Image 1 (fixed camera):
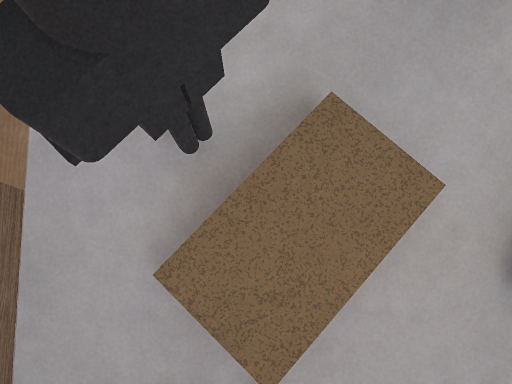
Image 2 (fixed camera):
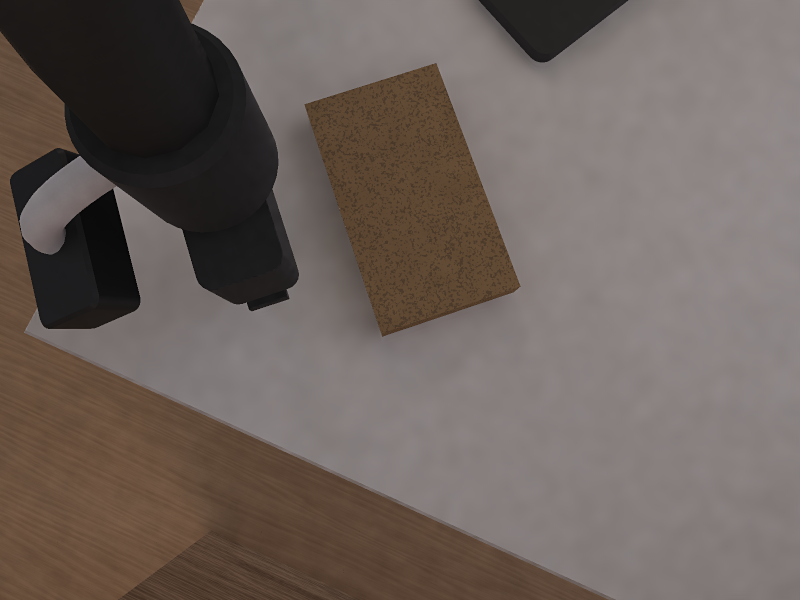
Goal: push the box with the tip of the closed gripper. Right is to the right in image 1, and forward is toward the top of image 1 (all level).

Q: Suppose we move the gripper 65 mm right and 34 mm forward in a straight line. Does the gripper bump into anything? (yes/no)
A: no
